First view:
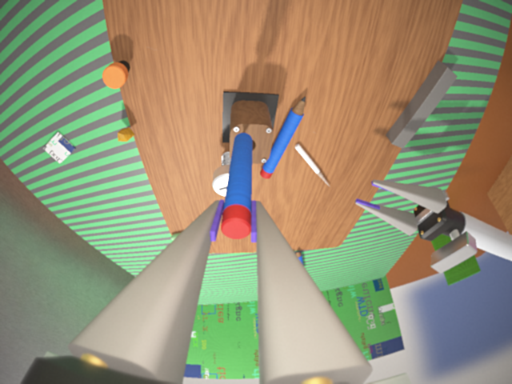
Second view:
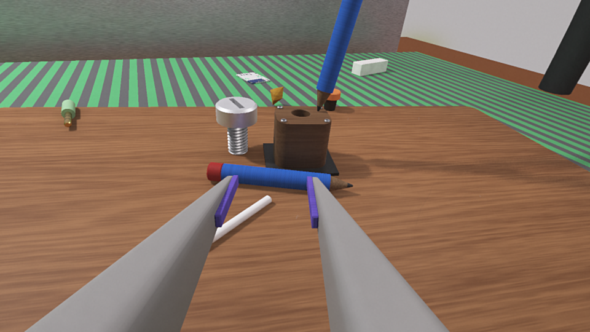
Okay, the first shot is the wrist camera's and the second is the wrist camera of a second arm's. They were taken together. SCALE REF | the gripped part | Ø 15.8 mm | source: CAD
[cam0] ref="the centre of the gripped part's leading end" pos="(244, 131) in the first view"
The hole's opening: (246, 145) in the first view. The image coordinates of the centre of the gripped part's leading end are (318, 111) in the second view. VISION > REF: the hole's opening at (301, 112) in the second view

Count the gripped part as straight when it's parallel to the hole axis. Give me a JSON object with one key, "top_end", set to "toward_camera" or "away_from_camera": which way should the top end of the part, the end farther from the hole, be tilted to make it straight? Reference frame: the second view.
{"top_end": "toward_camera"}
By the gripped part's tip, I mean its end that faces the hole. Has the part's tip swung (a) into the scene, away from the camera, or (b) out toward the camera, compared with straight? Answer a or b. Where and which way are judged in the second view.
b
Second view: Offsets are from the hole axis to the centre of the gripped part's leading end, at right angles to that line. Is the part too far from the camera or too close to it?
Too far from the camera, by 7.5 mm.
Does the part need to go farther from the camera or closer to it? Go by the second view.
Closer to the camera, by 7.5 mm.
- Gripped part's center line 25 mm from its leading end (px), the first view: (243, 143)
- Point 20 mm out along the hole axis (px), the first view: (247, 159)
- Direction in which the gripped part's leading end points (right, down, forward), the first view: [-0.01, -0.61, 0.79]
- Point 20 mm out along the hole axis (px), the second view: (302, 91)
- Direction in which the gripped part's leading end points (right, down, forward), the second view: [-0.26, 0.87, 0.42]
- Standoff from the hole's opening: 0.3 mm
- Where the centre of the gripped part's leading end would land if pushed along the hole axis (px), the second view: (318, 111)
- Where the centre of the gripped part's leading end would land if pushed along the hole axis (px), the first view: (244, 131)
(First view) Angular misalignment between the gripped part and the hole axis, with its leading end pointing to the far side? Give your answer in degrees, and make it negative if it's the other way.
+12.3
